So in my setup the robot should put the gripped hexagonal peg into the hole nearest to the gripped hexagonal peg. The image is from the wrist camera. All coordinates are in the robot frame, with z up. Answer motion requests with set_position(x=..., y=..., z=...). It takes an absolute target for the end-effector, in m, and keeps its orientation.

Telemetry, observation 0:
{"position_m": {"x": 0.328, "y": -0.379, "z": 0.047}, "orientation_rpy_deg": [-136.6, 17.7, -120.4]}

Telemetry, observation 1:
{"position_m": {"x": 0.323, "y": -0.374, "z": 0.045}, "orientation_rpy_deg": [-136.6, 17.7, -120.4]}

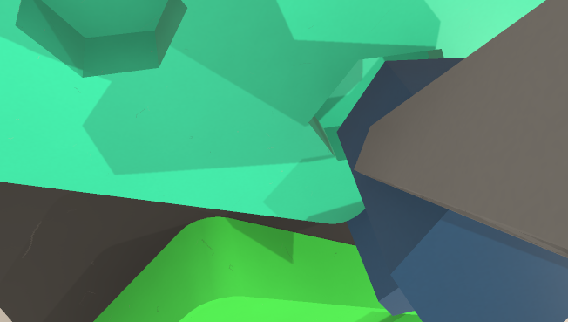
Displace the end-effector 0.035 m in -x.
set_position(x=0.288, y=-0.374, z=0.045)

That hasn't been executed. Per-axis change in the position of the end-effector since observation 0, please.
{"x": -0.005, "y": 0.005, "z": -0.002}
